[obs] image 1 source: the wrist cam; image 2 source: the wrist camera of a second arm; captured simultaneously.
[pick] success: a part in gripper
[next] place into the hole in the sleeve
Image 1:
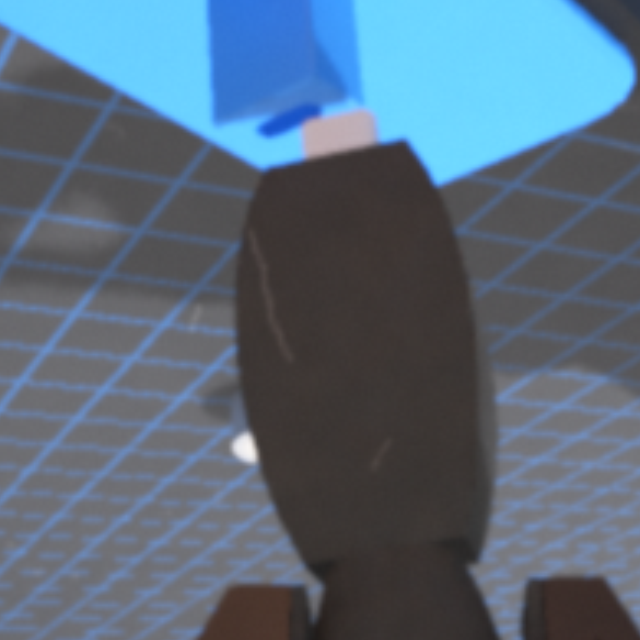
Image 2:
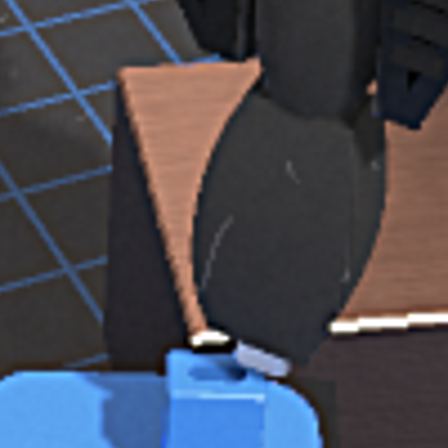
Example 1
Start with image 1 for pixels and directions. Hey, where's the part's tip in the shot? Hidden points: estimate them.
[338, 121]

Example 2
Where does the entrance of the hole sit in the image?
[288, 121]

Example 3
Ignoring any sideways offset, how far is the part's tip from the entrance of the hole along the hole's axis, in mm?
2.0 mm

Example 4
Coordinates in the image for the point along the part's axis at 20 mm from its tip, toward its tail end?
[366, 344]

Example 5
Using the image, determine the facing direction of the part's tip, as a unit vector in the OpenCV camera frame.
[-0.13, -0.88, 0.45]

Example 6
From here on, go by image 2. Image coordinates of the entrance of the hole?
[218, 373]

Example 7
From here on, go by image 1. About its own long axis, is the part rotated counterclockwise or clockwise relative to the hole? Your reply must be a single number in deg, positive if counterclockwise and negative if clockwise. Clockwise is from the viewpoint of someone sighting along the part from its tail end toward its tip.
-24

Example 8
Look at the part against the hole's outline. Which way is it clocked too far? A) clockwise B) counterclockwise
A

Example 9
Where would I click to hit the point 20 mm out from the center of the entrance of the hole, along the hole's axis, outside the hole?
[305, 342]

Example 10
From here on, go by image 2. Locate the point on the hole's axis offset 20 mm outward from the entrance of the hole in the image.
[231, 237]

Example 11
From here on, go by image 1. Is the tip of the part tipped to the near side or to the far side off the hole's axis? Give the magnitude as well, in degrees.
2° to the far side

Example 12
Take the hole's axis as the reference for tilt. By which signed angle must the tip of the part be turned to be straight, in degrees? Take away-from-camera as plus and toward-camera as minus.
-2°

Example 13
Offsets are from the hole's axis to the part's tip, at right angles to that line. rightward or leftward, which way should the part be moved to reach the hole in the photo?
leftward

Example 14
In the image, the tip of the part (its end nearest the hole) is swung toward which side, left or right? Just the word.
left

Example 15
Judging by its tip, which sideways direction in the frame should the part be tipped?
Right

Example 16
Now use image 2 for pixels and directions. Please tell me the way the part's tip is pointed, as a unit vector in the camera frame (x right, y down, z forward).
[-0.12, 0.65, 0.75]

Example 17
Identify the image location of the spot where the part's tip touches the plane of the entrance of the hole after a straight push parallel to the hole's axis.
[260, 376]

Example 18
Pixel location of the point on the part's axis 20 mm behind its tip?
[287, 225]

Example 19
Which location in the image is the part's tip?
[261, 363]

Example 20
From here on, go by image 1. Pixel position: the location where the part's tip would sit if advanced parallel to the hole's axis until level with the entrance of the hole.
[336, 100]

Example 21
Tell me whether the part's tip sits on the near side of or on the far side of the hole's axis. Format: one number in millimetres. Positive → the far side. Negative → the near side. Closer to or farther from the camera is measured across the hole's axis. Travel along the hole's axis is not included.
-2.6

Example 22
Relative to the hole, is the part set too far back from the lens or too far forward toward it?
Too far forward toward the lens, 2.6 mm.

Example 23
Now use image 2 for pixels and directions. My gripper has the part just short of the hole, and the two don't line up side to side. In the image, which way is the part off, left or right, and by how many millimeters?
Right, 4.8 mm

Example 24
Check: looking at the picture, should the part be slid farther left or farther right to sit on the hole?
Farther left
